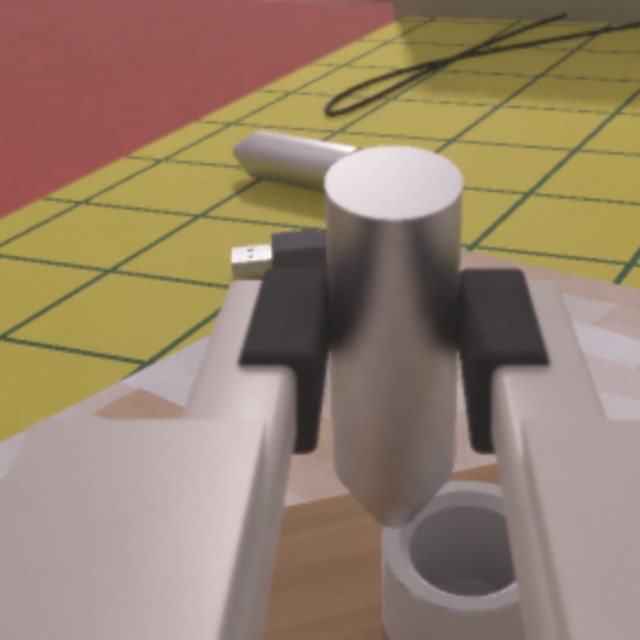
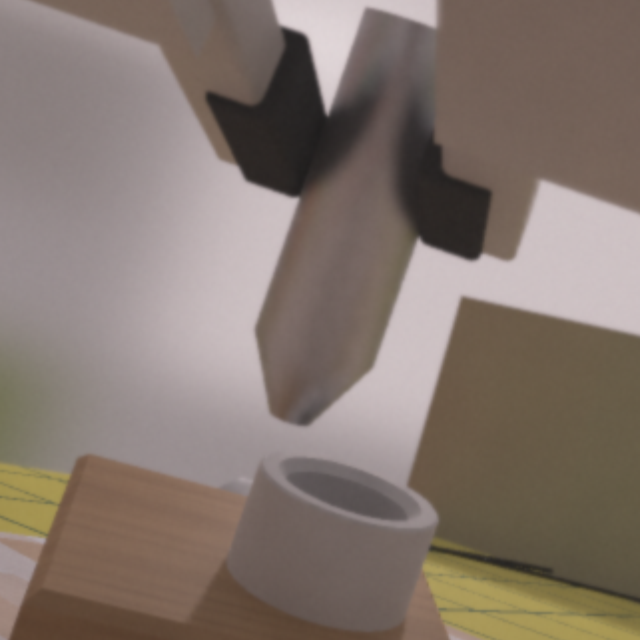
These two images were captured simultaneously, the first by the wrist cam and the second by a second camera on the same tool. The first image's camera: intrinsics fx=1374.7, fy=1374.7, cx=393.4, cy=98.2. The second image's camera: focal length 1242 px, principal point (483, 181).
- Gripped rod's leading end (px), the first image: (393, 512)
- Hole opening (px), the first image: (469, 541)
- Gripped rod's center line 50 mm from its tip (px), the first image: (393, 220)
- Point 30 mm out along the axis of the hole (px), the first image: (474, 380)
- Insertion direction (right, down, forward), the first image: [0.00, 0.88, 0.48]
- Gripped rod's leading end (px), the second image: (289, 418)
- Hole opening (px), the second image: (350, 487)
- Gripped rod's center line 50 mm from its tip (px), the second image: (410, 70)
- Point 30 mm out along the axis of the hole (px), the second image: (422, 280)
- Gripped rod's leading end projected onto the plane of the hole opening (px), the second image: (274, 461)
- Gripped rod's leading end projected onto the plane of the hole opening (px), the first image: (393, 544)
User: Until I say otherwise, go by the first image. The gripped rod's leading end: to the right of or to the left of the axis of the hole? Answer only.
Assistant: Left
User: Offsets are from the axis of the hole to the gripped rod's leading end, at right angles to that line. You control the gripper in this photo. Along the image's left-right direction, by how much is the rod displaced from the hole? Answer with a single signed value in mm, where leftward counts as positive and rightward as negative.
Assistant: +11 mm
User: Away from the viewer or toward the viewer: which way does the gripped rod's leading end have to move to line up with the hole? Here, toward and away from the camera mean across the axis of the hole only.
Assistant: Away
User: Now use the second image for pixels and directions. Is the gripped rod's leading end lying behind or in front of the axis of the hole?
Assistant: Behind
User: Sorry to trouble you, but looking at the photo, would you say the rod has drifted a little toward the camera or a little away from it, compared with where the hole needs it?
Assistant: away
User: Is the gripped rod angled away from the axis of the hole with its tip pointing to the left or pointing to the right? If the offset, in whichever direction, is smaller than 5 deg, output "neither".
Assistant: neither
